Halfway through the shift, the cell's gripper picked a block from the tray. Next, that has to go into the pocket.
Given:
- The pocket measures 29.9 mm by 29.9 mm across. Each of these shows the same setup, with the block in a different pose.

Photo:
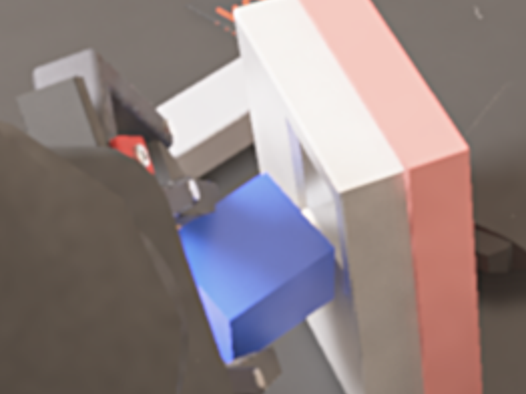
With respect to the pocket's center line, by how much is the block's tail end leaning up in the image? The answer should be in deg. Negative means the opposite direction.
-15

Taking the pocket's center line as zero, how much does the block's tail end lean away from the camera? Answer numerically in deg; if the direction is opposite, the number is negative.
-8

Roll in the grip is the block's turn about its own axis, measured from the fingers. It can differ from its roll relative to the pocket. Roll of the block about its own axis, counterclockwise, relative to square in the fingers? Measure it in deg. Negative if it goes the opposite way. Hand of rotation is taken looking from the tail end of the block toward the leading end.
27
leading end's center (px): [300, 236]
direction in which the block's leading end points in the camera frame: [0.75, -0.54, 0.38]

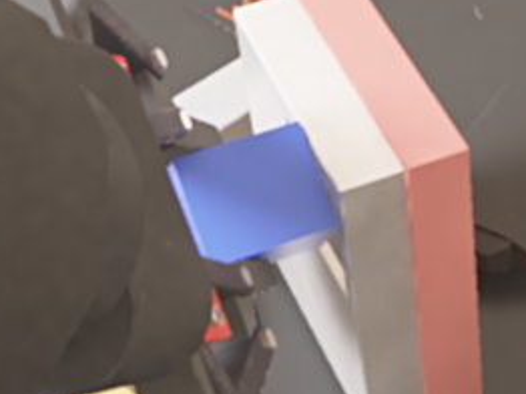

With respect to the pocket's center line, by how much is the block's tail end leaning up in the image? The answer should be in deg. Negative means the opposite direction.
0

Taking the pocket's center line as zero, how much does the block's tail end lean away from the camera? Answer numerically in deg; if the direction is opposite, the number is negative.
0

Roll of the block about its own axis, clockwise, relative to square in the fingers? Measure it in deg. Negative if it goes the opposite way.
-2
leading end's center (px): [311, 184]
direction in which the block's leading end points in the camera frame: [0.90, -0.32, 0.28]

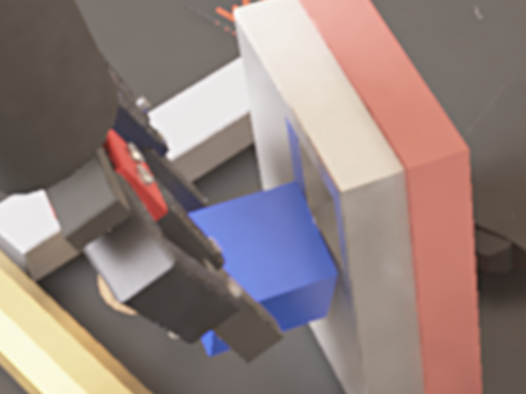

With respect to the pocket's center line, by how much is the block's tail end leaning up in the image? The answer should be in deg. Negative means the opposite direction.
1

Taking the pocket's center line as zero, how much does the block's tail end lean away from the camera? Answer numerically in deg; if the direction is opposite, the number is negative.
-3

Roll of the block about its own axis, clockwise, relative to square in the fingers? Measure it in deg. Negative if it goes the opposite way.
26
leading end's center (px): [311, 249]
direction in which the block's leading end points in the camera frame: [0.89, -0.31, 0.33]

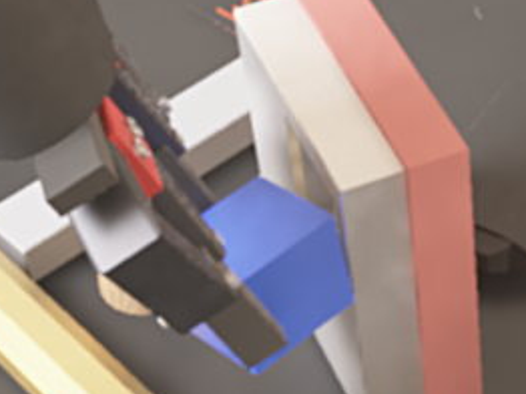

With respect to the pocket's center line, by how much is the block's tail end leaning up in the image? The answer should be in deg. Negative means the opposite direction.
-15

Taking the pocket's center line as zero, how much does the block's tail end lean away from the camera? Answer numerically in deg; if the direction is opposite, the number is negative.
-15

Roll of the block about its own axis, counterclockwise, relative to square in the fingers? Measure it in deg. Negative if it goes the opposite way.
-1
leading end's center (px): [307, 238]
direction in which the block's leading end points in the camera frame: [0.69, -0.54, 0.49]

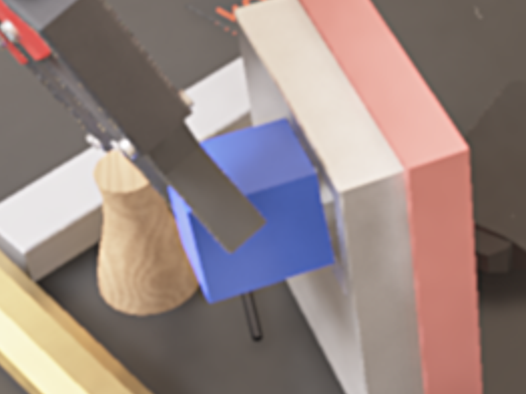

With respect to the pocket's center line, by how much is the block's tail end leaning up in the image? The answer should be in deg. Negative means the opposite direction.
1

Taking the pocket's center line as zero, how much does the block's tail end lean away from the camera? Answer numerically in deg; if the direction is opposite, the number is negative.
3

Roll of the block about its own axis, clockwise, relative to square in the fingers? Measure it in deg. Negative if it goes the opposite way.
29
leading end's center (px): [309, 190]
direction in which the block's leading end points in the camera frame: [0.92, -0.30, 0.24]

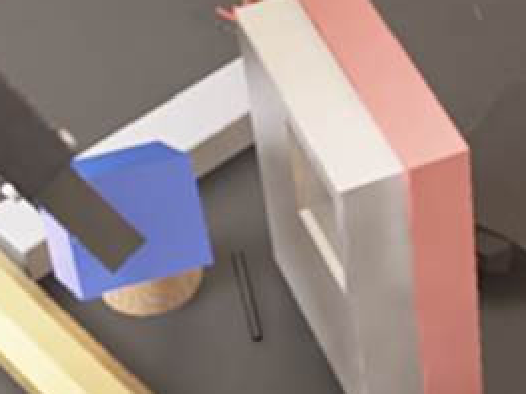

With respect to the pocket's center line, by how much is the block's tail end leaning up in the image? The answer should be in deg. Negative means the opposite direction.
3

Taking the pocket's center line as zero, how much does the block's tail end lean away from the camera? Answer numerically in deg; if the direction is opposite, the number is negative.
-6

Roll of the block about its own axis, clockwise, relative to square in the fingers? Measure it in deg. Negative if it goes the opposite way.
-3
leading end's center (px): [185, 200]
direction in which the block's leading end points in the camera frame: [0.88, -0.27, 0.39]

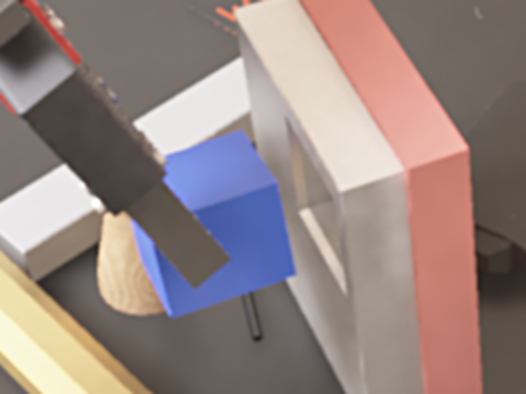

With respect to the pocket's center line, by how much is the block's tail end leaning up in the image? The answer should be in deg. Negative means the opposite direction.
0

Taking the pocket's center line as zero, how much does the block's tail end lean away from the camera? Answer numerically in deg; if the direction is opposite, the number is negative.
0

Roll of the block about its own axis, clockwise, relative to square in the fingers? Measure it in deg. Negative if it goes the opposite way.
13
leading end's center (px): [269, 202]
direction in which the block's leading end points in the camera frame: [0.90, -0.32, 0.28]

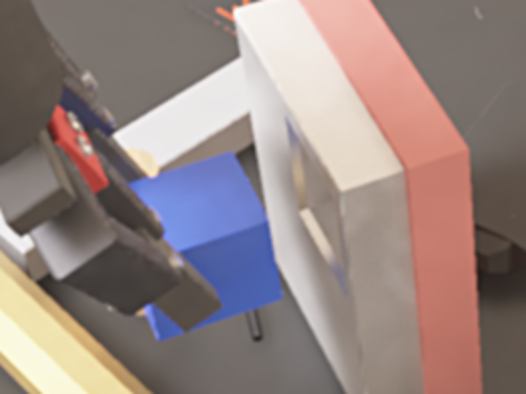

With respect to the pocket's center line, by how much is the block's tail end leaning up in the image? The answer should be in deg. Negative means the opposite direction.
0

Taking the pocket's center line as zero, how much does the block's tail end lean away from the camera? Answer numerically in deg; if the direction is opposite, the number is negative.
0

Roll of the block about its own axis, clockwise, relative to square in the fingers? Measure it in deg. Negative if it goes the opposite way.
0
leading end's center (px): [257, 225]
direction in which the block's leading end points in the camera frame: [0.90, -0.32, 0.28]
